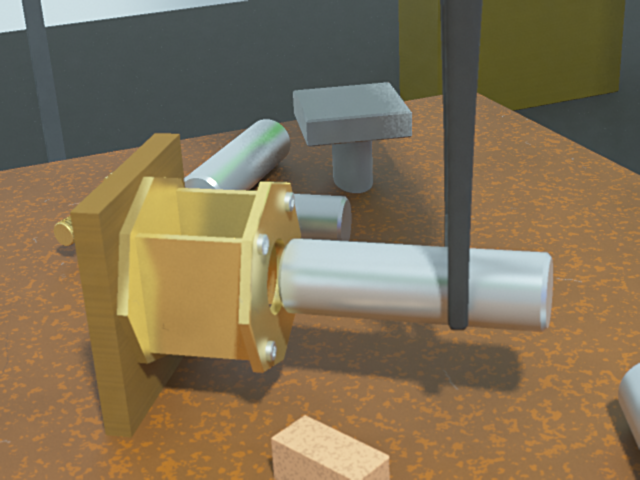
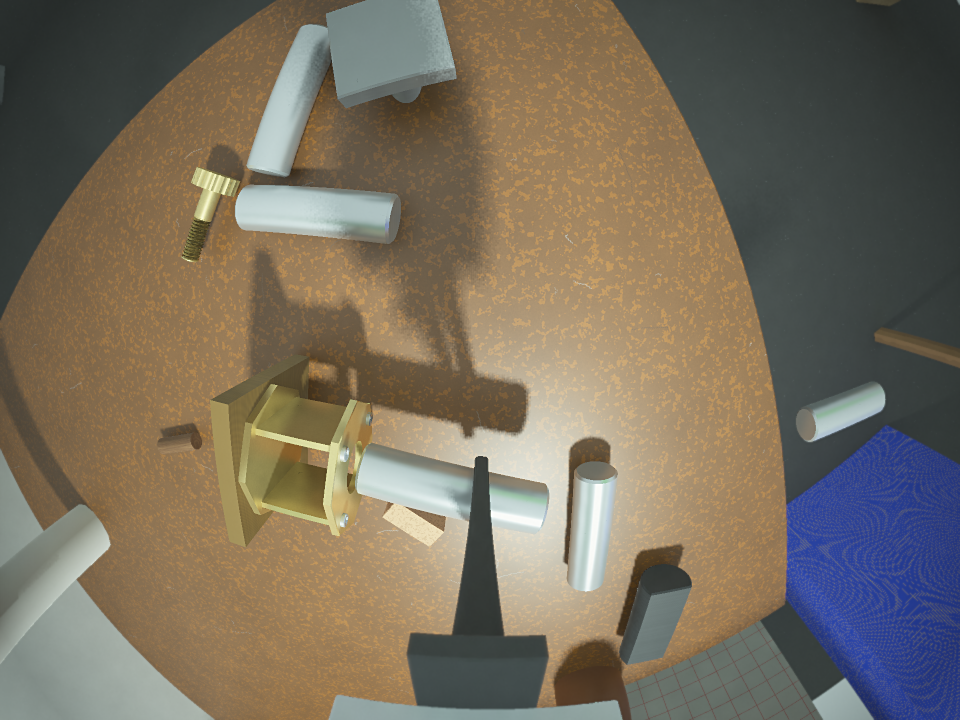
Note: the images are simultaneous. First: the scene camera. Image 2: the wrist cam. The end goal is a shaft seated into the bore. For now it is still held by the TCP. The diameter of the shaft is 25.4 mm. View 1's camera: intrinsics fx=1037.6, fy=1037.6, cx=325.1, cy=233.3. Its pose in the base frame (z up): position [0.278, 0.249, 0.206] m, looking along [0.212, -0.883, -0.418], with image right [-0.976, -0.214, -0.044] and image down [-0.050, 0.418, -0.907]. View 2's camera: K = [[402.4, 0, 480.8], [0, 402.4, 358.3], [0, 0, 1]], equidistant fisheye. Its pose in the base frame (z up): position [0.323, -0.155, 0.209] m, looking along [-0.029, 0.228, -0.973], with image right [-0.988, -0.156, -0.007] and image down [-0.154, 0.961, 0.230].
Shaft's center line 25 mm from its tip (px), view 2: [413, 481]
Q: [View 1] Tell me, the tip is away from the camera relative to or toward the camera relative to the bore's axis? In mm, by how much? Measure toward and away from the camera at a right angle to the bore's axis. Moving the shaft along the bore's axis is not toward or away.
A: 1 mm away
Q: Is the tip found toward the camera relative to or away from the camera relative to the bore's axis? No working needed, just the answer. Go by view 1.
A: Away
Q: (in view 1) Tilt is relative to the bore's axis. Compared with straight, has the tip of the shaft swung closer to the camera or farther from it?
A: farther
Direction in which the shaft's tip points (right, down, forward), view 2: [-0.97, -0.23, -0.01]
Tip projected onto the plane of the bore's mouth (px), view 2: [355, 465]
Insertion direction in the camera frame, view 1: [-0.98, -0.05, 0.21]
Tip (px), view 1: [289, 275]
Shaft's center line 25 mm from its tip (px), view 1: [359, 280]
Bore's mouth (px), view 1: [277, 276]
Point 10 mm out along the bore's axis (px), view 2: [375, 471]
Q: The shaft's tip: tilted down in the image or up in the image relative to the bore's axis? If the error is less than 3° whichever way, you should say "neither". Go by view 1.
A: neither
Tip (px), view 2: [362, 467]
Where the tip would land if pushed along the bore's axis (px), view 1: [278, 274]
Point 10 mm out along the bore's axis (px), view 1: [306, 278]
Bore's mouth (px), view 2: [355, 467]
